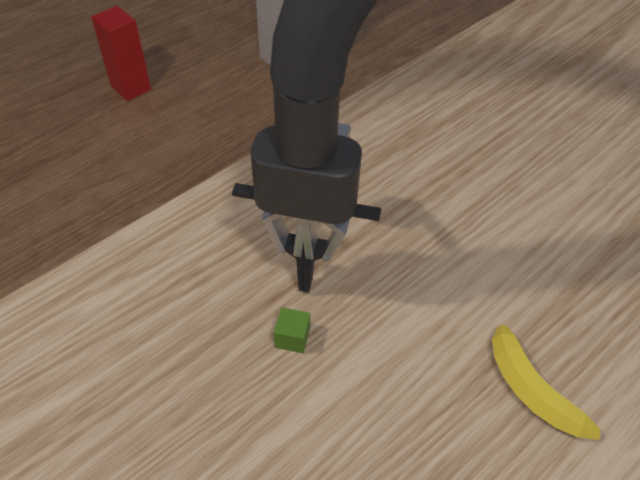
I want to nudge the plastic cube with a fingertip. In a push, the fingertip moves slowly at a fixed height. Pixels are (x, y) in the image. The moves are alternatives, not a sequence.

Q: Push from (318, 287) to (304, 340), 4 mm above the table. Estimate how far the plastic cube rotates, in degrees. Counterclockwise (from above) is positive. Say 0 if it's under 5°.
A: -47

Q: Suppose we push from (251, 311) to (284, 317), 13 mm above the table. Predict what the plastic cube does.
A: It slides, and turns clockwise by about 10° (seen from above).

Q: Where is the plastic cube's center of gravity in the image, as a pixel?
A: (292, 330)

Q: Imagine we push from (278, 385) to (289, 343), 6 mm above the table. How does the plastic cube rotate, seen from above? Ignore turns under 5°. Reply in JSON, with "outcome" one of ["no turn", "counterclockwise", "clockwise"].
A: {"outcome": "no turn"}

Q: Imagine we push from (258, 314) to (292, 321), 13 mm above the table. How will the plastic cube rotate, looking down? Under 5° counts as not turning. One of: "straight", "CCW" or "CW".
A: CW

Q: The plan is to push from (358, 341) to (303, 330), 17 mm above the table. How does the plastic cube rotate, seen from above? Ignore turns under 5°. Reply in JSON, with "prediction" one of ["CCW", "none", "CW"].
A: {"prediction": "none"}

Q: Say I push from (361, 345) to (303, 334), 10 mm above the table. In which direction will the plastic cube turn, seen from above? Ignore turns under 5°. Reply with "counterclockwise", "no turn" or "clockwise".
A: no turn

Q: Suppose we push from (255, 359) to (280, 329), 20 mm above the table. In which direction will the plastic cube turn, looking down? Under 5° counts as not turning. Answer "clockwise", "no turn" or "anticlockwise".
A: clockwise
